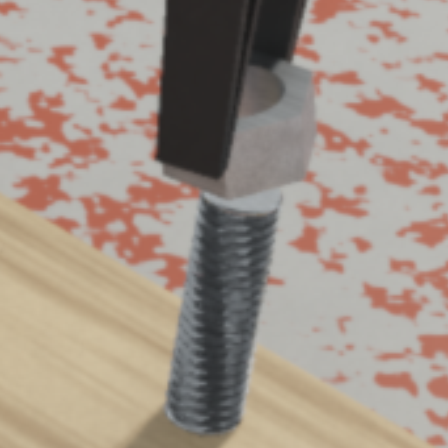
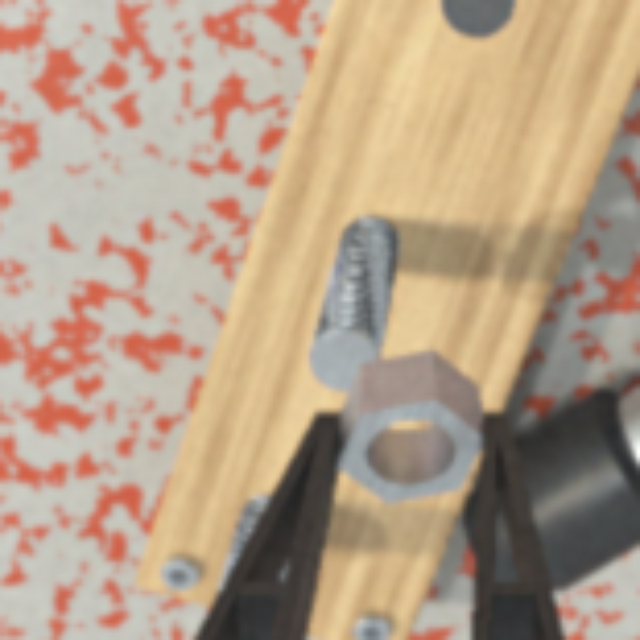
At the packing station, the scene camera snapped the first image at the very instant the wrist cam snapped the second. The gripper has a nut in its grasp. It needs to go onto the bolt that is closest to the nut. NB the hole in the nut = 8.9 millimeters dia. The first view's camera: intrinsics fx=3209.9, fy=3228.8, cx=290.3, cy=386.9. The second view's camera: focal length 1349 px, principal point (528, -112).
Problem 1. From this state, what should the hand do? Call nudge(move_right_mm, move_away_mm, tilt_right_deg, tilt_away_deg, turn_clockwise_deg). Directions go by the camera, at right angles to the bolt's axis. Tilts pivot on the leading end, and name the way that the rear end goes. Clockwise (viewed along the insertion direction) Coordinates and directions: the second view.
nudge(-7.6, 2.7, -7, -10, 0)
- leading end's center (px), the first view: (240, 157)
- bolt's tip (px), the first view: (242, 189)
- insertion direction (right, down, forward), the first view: [-0.16, 0.81, 0.57]
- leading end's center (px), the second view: (410, 399)
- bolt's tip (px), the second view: (343, 362)
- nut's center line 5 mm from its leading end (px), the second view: (410, 438)
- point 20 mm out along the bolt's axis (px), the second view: (315, 488)
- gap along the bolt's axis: 8 mm
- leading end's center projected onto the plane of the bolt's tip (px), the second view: (416, 352)
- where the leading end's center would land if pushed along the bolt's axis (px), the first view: (227, 233)
